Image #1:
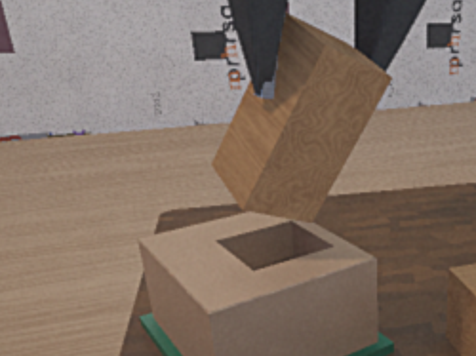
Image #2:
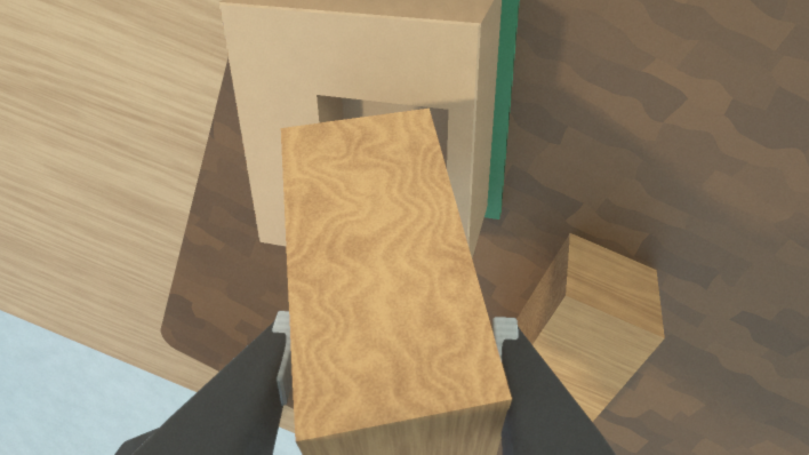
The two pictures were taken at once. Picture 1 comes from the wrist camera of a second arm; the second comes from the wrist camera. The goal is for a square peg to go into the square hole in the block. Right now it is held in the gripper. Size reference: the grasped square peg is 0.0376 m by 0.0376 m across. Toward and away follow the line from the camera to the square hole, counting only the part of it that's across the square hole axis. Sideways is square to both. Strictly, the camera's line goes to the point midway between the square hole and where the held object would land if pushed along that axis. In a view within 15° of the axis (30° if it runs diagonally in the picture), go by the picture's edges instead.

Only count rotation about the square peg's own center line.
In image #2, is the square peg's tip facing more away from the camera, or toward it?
Away
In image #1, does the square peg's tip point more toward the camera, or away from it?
Away
